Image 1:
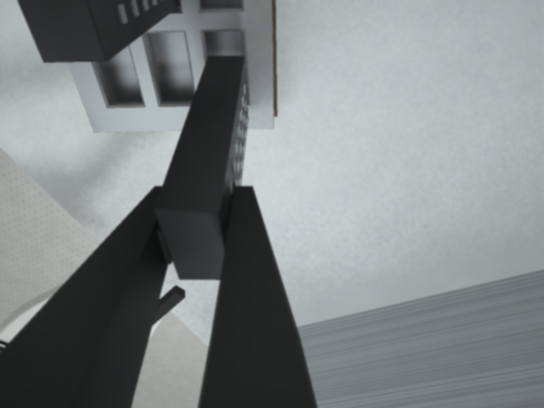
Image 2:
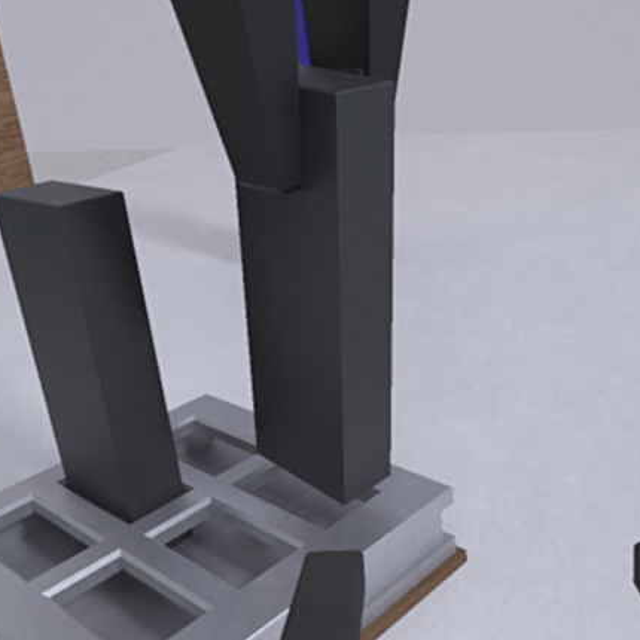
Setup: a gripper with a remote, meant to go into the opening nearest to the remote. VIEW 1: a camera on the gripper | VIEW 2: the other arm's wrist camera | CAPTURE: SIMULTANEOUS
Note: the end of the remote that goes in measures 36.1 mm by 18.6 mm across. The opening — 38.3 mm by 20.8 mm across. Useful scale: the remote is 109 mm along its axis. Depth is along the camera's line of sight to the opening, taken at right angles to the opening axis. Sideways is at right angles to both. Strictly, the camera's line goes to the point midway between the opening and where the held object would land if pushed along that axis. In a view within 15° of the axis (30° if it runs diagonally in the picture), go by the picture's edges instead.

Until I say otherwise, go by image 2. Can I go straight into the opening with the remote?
No. Swing the remote's back end 4.0° left and 5.6° to the far side, pivoting on its tip. Move the remote 6.1 mm left and 4.4 mm to the far side. Then slide it straight in.
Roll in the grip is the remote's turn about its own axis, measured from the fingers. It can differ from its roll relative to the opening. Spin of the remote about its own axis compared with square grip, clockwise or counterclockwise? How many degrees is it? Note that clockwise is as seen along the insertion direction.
0.0°
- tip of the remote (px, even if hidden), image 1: (229, 89)
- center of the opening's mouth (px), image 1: (226, 70)
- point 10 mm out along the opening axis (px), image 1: (224, 75)
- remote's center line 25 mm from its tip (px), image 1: (224, 113)
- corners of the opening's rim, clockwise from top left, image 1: (202, 32), (243, 31), (248, 103), (212, 104)
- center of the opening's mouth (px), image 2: (304, 488)
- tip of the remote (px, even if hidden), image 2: (322, 465)
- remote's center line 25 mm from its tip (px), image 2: (319, 391)
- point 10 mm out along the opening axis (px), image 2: (300, 458)
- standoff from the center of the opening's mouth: 9.2 mm
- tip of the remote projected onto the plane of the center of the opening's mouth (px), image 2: (326, 492)
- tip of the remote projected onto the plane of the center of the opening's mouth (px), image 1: (231, 83)
